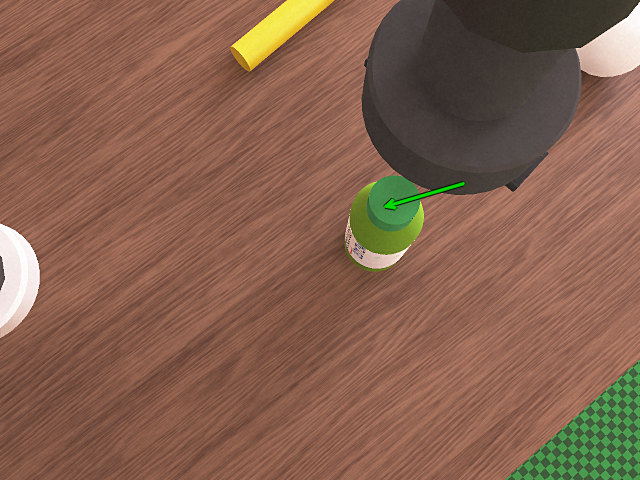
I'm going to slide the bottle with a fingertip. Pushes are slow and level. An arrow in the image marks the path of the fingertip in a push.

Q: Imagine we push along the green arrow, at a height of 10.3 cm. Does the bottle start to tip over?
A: Yes

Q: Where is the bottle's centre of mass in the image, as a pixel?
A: (381, 226)
